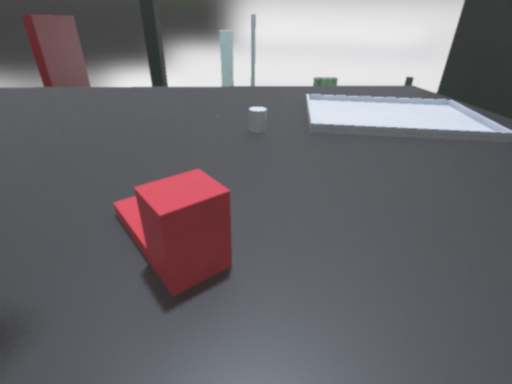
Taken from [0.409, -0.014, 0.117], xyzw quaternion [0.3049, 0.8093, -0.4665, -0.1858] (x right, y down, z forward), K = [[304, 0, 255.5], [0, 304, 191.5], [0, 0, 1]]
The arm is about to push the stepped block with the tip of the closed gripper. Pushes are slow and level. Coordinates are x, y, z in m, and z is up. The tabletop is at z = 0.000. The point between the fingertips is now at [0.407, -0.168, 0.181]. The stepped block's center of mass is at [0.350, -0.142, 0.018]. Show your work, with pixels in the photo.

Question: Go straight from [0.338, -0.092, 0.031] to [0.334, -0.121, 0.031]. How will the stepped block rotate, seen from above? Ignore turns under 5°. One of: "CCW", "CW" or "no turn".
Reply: Center of mass: [176, 226]
Path: [254, 242] to [222, 212]
Looking along the push, its line passes 0.018 m right of the center of mass.
Pushing on the right turns it counterclockwise.
Answer: CCW
